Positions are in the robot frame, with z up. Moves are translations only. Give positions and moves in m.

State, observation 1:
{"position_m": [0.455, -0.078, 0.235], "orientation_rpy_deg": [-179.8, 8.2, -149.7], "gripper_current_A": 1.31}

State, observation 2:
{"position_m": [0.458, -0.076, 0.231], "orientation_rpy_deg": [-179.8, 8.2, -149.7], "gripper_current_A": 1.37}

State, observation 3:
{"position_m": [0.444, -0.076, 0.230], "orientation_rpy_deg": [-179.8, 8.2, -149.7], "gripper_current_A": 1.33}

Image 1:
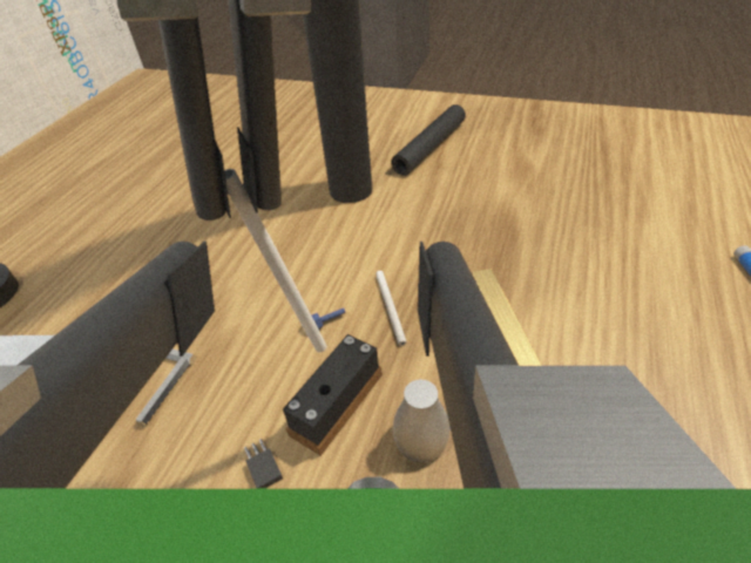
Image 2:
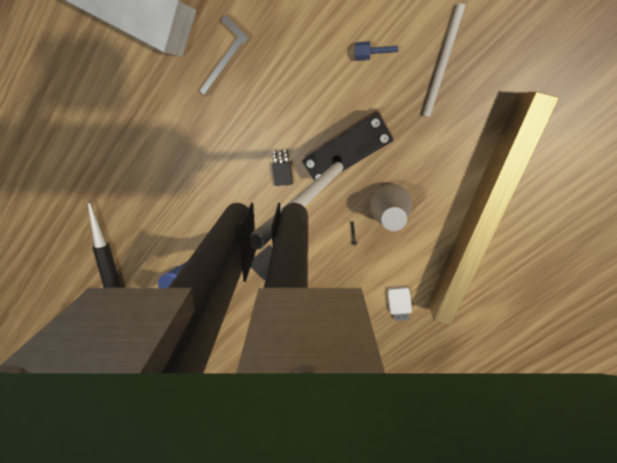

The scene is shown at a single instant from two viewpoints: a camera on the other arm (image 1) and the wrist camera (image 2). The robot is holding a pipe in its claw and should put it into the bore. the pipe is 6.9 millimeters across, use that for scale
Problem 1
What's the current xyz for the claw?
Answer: [0.444, -0.076, 0.230]
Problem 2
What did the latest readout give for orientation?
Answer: [-179.8, 8.2, -149.7]
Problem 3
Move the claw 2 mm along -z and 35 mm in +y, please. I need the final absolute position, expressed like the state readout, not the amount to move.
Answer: [0.444, -0.041, 0.228]
